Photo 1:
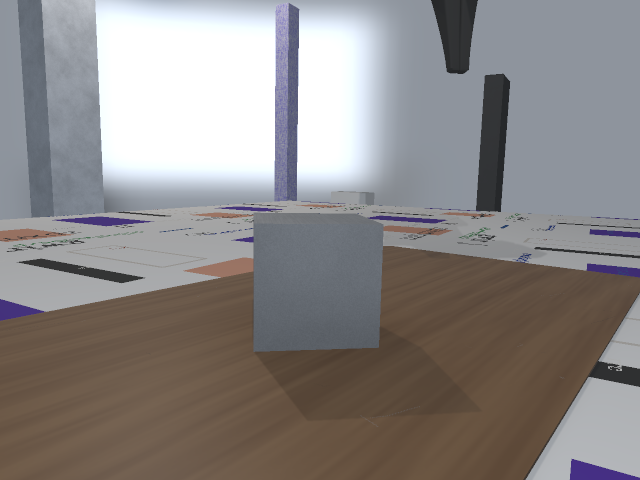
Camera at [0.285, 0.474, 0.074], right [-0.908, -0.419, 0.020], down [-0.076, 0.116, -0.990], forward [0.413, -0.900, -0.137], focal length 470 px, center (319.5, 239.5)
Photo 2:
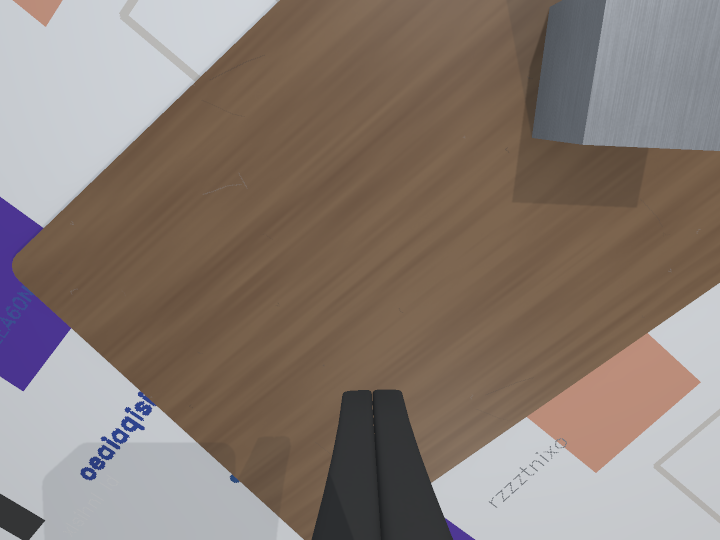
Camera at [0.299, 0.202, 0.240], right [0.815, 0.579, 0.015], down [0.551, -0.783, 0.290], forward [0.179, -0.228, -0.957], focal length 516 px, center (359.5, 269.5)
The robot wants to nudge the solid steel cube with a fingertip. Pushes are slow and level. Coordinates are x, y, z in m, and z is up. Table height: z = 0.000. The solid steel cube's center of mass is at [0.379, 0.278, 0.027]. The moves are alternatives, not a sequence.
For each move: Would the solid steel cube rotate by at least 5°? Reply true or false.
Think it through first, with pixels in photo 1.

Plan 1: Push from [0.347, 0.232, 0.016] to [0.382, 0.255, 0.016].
Center of mass: [311, 274]
Path: [402, 284] to [324, 285]
Looking along the push, its line passes 0.020 m right of the center of mass.
Pushing on the right turns it counterclockwise.
Answer: true

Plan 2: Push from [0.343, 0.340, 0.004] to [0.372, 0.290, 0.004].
Center of mass: [311, 274]
Path: [327, 388] to [313, 330]
The line of the push goes through the center of mass.
That leaves almost no lever to turn it.
Answer: false

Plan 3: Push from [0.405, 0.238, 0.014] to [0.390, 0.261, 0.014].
Center of mass: [311, 274]
Path: [301, 278] to [307, 290]
Looking along the push, its line passes 0.001 m left of the center of mass.
That leaves almost no lever to turn it.
Answer: false

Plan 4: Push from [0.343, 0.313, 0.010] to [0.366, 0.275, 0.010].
Center of mass: [311, 274]
Path: [356, 344] to [338, 310]
Looking along the push, its line passes 0.013 m right of the center of mass.
Pushing on the right turns it counterclockwise.
Answer: true

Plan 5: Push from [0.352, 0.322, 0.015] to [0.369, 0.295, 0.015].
Center of mass: [311, 274]
Path: [325, 336] to [314, 311]
Looking along the push, its line passes 0.001 m left of the center of mass.
That leaves almost no lever to turn it.
Answer: false
